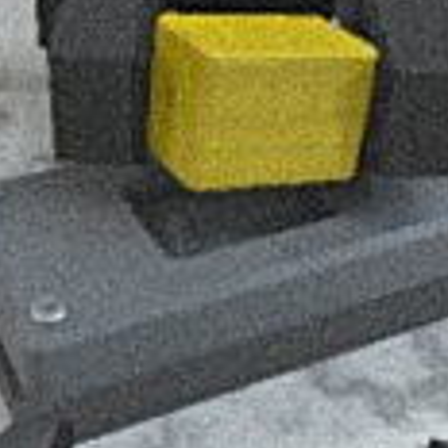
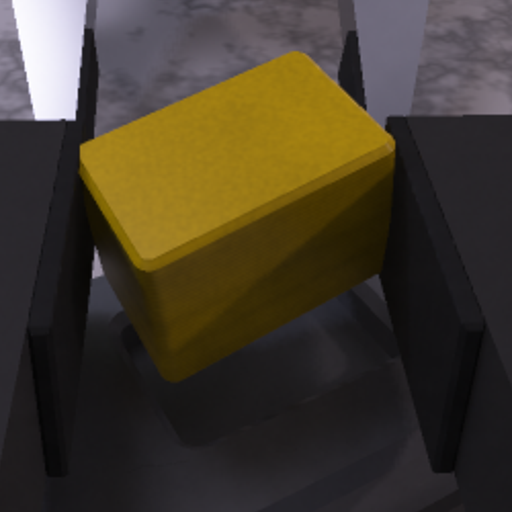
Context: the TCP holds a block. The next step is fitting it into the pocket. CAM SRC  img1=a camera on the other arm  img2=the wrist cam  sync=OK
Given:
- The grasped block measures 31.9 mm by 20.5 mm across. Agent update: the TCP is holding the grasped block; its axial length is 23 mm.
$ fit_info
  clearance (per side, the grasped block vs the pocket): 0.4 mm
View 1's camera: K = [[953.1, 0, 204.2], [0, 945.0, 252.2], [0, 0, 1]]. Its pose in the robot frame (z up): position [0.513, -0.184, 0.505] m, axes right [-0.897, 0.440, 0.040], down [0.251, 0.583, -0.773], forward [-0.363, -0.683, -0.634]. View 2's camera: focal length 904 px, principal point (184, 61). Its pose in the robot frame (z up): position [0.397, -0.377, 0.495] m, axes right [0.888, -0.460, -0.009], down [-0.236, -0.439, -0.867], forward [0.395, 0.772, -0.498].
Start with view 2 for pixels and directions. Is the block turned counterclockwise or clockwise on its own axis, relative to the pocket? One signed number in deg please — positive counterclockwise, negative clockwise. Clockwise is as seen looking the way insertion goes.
0
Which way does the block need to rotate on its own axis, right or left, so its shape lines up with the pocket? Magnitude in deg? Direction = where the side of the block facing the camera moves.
0 degrees
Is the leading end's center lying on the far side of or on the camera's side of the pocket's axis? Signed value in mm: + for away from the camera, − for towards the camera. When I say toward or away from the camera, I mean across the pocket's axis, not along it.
1.6
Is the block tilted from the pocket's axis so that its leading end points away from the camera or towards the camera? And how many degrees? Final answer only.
11 degrees away
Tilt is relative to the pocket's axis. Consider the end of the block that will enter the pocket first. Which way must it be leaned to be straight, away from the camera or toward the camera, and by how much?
Toward the camera, 11°
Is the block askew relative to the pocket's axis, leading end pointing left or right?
right
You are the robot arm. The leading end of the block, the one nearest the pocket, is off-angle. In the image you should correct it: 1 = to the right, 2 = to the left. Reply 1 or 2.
2
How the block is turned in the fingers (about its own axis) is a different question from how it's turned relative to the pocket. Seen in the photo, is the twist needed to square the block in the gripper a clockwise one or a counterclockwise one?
It's a clockwise twist.
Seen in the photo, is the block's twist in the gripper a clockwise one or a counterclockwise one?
It's a counterclockwise twist.
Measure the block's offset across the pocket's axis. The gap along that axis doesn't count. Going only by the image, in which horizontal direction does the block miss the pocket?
Leftward
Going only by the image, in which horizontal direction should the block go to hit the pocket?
Rightward
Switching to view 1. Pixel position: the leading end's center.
(247, 161)
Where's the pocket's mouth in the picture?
(230, 199)
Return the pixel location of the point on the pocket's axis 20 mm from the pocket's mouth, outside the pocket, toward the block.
(236, 103)
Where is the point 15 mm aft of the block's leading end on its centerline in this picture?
(262, 78)
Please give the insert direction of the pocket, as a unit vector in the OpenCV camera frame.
[-0.04, 0.77, 0.63]
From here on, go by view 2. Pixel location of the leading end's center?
(243, 267)
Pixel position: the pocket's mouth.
(260, 332)
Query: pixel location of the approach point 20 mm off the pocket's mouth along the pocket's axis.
(266, 212)
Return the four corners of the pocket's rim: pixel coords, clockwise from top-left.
(114, 322), (317, 244), (411, 342), (187, 444)
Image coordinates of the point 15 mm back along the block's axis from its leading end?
(234, 190)
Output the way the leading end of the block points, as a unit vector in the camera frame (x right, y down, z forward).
[0.11, 0.75, 0.65]
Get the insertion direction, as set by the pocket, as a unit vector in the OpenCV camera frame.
[0.01, 0.87, 0.50]
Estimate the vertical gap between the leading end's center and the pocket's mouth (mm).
9.6
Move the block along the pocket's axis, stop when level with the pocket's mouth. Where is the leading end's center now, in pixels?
(241, 322)
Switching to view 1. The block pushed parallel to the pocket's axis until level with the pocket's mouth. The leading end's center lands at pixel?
(243, 206)
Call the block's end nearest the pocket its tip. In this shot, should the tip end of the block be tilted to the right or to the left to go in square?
It should be tilted to the right.
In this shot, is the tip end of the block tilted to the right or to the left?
It's tilted to the left.
